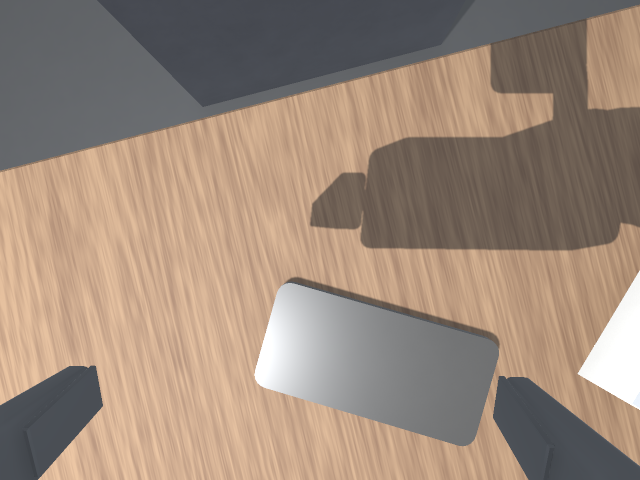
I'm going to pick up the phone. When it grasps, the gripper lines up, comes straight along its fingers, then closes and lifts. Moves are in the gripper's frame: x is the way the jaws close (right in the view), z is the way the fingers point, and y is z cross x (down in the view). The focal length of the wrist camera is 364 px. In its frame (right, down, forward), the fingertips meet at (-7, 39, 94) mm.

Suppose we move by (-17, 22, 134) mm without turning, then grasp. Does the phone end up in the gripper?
No

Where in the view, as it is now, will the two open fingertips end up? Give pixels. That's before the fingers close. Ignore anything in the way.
(210, 279) and (371, 282)
